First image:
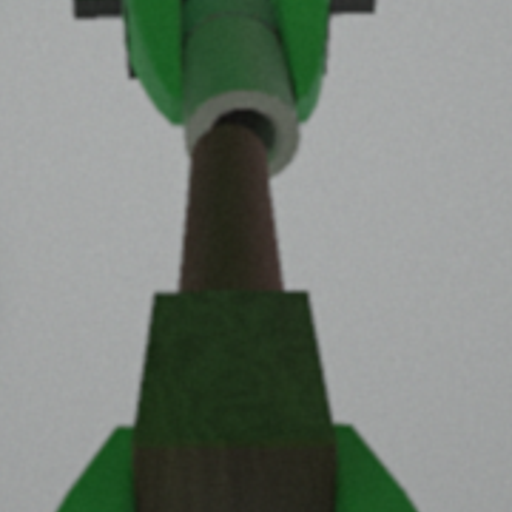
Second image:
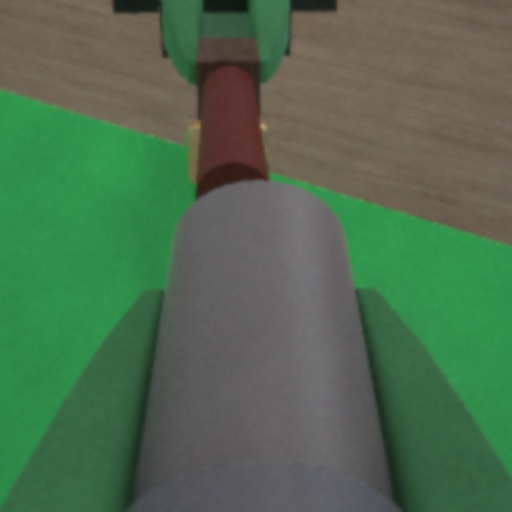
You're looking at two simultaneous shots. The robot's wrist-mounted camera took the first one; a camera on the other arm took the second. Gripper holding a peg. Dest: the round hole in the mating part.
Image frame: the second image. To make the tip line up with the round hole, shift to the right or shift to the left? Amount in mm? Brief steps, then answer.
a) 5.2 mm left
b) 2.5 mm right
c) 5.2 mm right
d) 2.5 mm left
Tip at (233,197), round hole at (258,247)
Gap along the axis ≈ 27.4 mm
Pushed straight in, it lands at (230,297)
Its miss has a component of 28.1 px to the left
Scale that way ≈ 5.45 px/mm
Offset = 28.1 / 5.45 = 5.2 mm
So: c

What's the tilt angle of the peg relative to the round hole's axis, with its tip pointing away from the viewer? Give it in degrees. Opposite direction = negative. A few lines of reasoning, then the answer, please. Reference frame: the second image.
Tip at (233,197)
50 mm back along its center line: (229,115)
If it were straight, that would be at (237,83)
The difference has a component of 30.5 px away from the viewer
At about 2.82 px/mm, that's 30.5 / 2.82 = 10.8 mm
Its rear end leans asin(10.8 / 50) = 12° that way, so its tip points toward the viewer
So: -12

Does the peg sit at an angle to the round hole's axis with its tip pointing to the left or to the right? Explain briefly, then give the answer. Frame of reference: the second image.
Tip at (233,197)
50 mm back along its center line: (229,115)
If it were straight, that would be at (237,83)
The difference has a component of 7.8 px to the left
At about 3.31 px/mm, that's 7.8 / 3.31 = 2.4 mm
Its rear end leans asin(2.4 / 50) = 3° that way, so its tip points to the right
So: Right

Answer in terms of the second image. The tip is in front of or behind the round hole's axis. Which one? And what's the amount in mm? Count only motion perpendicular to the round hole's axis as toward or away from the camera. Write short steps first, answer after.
Tip at (233,197), round hole at (258,247)
Gap along the axis ≈ 27.4 mm
Pushed straight in, it lands at (230,297)
Its miss has a component of 50.5 px away from the viewer
Scale that way ≈ 3.98 px/mm
Offset = 50.5 / 3.98 = 12.7 mm
So: Behind, 12.7 mm
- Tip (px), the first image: (228,160)
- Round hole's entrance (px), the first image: (242,139)
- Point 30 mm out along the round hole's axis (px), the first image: (252,211)
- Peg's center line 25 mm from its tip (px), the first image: (229,208)
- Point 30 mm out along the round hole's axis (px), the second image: (257,145)
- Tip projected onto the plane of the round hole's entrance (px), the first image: (222,99)
